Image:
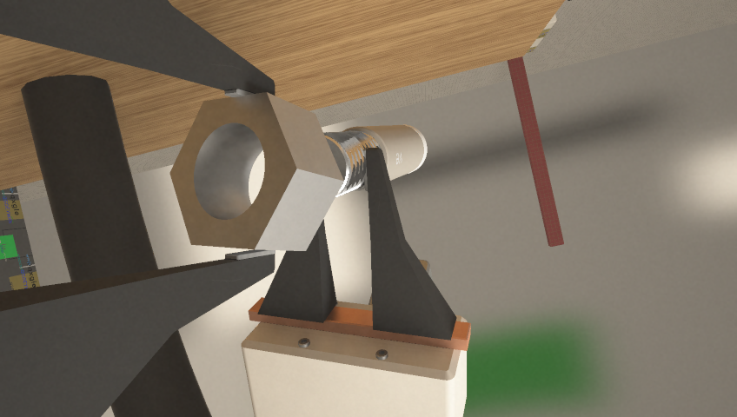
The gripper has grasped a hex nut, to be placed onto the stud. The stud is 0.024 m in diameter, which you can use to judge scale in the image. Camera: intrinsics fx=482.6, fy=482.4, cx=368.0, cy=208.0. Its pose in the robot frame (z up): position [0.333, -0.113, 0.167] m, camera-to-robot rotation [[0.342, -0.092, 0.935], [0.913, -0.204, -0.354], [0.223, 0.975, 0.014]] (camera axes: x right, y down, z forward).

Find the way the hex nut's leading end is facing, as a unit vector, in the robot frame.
[0.97, 0.13, 0.22]
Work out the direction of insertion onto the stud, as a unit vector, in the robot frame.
[1.00, 0.00, -0.08]
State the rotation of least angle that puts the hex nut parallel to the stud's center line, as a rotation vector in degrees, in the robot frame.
[-1, 17, -8]
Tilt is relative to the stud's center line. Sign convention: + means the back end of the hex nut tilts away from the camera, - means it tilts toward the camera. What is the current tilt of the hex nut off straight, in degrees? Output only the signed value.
+8
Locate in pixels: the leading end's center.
(280, 182)
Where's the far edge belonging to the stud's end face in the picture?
(289, 174)
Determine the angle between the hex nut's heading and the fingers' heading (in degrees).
8°
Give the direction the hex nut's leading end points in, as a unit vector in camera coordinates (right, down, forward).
[0.50, 0.10, 0.86]
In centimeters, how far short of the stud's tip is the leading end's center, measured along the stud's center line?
2.68 cm
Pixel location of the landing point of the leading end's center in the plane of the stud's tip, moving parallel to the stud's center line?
(319, 173)
